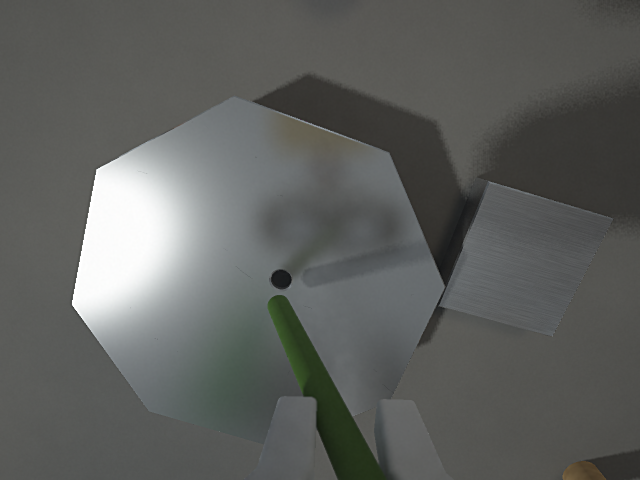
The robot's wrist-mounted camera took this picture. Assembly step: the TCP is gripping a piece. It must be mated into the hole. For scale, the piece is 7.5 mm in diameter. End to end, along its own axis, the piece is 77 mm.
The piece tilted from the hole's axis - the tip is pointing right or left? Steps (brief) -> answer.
Tip at (277, 303)
50 mm back along its center line: (324, 401)
If it were straight, that would be at (250, 407)
The difference has a component of 70.0 px right
At about 4.61 px/mm, that's 70.0 / 4.61 = 15.2 mm
Its tail end leans asin(15.2 / 50) = 18° that way, so its tip points left
=> left
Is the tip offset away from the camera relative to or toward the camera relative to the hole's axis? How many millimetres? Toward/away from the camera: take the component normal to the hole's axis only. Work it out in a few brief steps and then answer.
Tip at (277, 303), hole at (281, 280)
Gap along the axis ≈ 13.1 mm
Pushed straight in, it lands at (281, 288)
Its miss has a component of 7.3 px away from the camera
Scale that way ≈ 2.5 px/mm
Offset = 7.3 / 2.5 = 2.9 mm
=> away, 2.9 mm
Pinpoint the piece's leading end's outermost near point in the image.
(279, 296)
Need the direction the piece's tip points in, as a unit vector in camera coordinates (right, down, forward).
[-0.30, -0.28, 0.91]
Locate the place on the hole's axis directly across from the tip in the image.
(277, 295)
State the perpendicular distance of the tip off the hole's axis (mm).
3.1 mm
